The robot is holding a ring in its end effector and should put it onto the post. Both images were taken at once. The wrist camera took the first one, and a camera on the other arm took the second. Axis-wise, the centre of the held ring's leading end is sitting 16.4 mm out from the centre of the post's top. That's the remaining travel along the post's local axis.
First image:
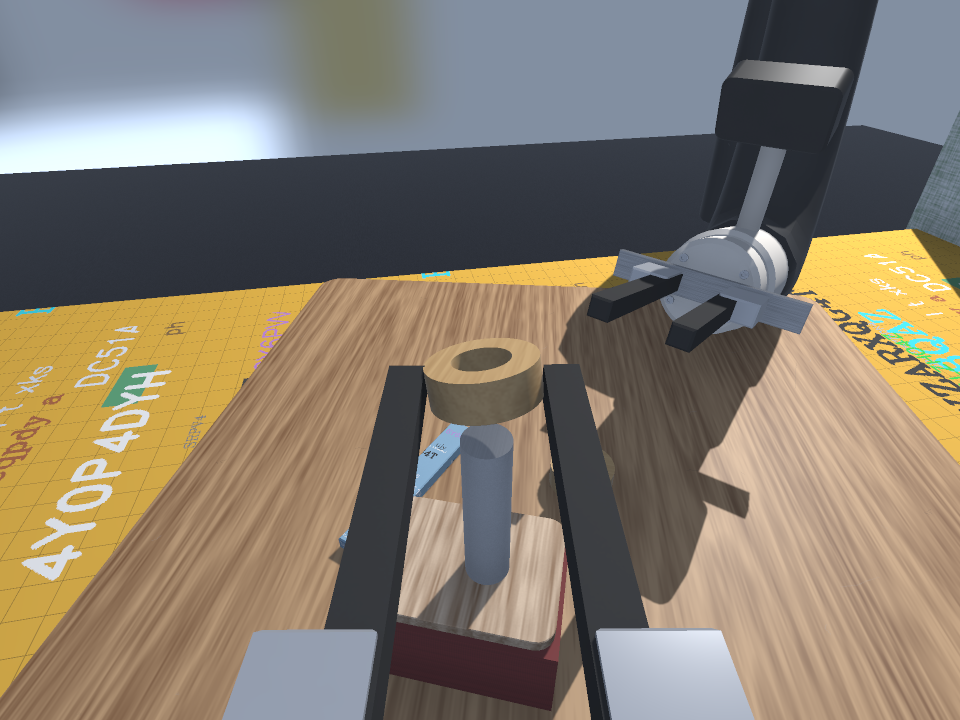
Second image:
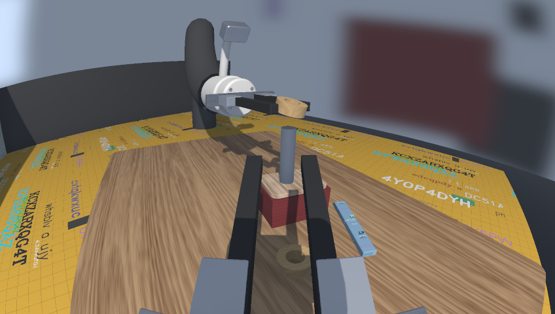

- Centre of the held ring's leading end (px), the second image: (289, 112)
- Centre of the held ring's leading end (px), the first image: (486, 397)
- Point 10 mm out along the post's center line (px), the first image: (486, 414)
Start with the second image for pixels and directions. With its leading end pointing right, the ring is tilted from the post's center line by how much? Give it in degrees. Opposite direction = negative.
-13
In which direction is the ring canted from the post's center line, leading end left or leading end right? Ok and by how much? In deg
Left, 13°
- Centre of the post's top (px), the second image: (288, 127)
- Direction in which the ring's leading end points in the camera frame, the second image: [-0.26, 0.87, 0.41]
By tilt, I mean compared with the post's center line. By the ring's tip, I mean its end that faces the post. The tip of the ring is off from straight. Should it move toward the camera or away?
toward
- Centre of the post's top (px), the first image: (486, 440)
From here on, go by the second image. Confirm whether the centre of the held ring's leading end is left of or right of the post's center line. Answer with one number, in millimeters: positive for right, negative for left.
-0.1
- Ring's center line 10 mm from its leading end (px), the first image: (482, 366)
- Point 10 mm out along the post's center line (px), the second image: (289, 118)
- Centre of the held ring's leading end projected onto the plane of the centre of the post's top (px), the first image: (487, 440)
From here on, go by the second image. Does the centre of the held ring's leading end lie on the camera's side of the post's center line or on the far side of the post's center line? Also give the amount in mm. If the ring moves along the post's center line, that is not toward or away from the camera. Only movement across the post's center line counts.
Camera's side, 0.1 mm
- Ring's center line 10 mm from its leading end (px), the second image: (291, 103)
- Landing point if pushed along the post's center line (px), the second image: (288, 127)
